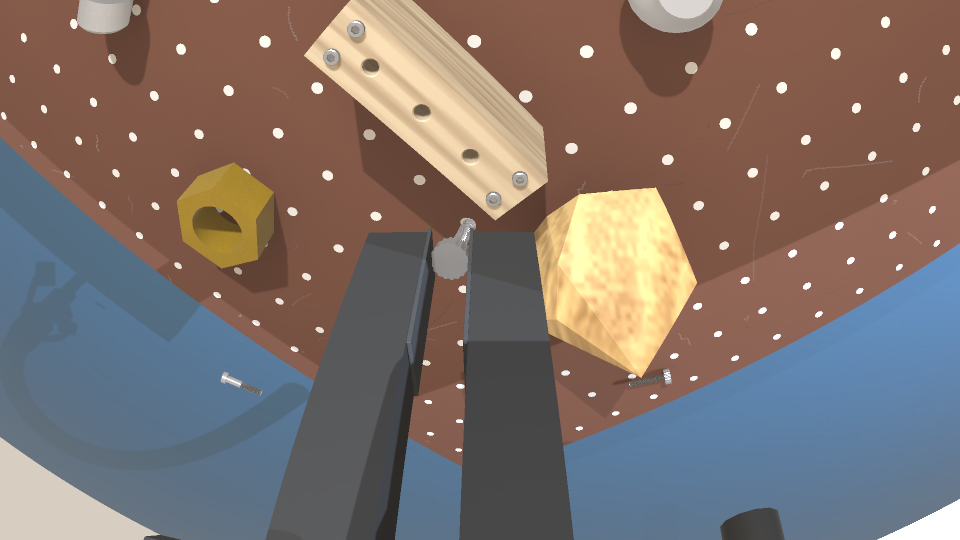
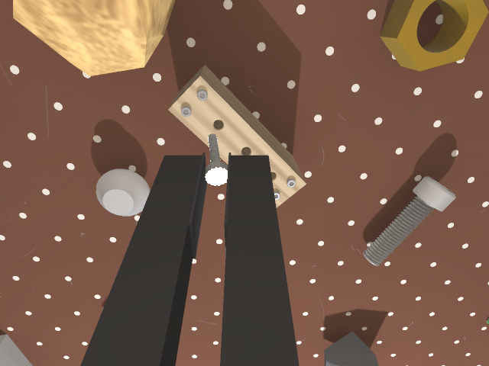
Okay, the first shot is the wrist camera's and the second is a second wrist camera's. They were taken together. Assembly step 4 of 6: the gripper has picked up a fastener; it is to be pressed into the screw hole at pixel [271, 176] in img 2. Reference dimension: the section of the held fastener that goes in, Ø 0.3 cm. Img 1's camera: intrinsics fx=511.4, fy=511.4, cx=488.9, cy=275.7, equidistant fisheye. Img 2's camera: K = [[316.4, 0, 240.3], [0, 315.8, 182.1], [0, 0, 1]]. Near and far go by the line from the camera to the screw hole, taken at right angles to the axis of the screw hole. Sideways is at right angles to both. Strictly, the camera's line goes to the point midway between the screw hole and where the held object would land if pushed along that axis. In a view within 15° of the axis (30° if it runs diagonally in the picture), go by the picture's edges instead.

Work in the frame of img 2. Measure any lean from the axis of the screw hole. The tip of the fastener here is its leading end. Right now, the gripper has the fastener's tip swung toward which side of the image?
Left

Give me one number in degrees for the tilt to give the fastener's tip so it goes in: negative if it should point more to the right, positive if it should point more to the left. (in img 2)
-3.2°

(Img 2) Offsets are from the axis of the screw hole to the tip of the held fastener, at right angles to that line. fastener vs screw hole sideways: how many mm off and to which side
20.0 mm, left

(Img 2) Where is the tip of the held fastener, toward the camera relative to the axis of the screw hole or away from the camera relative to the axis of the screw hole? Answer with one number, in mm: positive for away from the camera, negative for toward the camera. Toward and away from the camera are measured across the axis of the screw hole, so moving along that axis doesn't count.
-30.5

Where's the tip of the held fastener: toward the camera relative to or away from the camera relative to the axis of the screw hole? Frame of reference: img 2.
Toward

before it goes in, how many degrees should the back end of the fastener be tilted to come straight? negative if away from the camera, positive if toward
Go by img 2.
+16.9°

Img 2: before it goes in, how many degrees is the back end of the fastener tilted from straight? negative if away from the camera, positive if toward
-16.9°
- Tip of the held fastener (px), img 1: [469, 224]
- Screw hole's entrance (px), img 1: [370, 67]
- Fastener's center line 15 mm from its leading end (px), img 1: [454, 251]
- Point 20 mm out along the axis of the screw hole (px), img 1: [345, 100]
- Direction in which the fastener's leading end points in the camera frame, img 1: [0.14, -0.42, 0.89]
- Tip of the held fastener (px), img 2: [212, 137]
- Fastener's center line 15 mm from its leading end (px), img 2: [216, 166]
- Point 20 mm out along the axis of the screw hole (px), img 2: [278, 199]
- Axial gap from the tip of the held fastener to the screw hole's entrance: 24.1 mm
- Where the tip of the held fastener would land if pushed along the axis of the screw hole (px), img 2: [214, 116]
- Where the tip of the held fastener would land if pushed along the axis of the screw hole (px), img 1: [477, 168]
